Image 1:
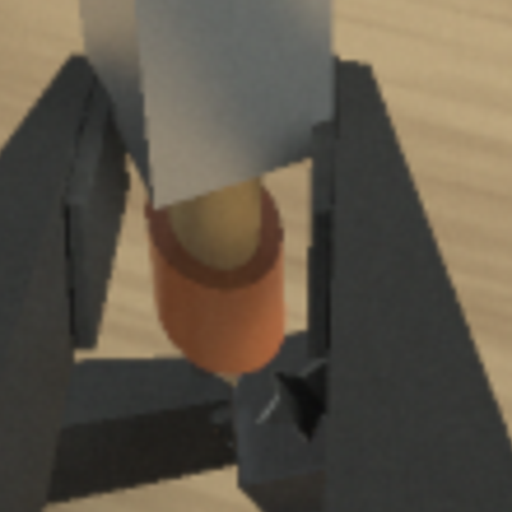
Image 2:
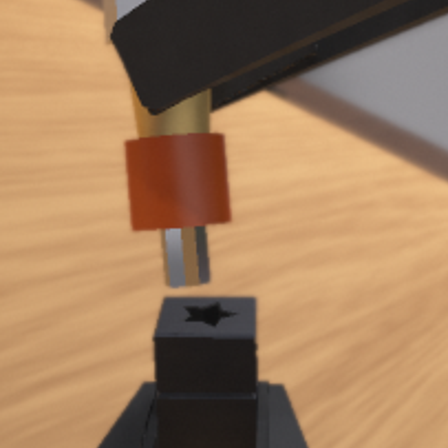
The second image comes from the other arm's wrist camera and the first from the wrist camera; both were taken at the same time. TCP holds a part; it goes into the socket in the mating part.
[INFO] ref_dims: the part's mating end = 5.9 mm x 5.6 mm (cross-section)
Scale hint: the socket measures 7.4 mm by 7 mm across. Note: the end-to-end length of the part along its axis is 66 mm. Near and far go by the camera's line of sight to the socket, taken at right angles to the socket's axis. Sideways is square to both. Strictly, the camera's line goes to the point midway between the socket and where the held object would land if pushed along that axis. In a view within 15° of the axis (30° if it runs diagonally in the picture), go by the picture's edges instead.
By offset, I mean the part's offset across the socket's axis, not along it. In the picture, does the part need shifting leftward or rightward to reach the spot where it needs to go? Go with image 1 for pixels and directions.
It needs shifting rightward.
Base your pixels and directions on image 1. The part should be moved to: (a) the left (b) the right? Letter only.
b
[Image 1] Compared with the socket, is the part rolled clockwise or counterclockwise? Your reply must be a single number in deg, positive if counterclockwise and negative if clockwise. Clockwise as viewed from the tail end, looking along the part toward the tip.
+18
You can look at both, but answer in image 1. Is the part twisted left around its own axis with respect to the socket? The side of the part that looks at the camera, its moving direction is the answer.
no
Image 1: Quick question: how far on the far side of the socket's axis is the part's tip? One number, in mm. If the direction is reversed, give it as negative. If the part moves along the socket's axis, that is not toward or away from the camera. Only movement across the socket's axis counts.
+4
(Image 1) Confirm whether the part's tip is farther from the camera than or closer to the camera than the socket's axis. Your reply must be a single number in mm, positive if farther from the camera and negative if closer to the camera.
+4
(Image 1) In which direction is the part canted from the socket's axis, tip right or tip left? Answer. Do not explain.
left
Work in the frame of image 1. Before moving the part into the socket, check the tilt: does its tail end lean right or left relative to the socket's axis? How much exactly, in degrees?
right, 18 degrees
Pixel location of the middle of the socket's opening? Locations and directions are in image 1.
(303, 398)
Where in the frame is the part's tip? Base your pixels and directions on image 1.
(223, 358)
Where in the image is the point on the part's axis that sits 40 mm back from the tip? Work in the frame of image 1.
(200, 21)
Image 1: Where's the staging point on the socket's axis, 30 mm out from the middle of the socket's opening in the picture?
(174, 223)
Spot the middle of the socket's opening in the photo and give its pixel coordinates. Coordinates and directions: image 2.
(207, 313)
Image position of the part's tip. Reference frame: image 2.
(187, 285)
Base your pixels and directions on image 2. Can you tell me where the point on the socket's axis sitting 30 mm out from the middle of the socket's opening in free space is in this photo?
(202, 87)
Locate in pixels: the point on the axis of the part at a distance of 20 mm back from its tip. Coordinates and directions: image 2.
(173, 125)
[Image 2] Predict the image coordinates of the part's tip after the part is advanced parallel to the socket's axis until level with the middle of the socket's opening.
(188, 328)
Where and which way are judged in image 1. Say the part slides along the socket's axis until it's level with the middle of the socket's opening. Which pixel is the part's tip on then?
(247, 388)
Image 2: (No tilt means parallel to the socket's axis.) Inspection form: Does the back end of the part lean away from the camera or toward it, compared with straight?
The back end leans 18° away from the camera.
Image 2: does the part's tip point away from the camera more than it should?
no
